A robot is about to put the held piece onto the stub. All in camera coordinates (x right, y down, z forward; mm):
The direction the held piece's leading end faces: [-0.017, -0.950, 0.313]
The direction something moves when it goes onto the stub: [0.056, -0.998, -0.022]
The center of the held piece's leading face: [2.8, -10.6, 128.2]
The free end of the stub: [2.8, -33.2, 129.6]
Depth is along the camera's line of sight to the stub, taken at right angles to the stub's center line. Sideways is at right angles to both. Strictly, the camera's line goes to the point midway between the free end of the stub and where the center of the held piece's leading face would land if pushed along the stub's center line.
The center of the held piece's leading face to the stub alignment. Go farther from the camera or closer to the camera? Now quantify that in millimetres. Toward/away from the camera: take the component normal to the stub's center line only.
Farther, 1.9 mm

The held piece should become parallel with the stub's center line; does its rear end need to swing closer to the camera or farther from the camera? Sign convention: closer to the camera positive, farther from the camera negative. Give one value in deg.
-20

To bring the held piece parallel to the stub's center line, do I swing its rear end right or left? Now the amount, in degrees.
Left, 4°

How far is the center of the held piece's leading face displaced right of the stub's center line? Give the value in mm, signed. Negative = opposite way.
1.3
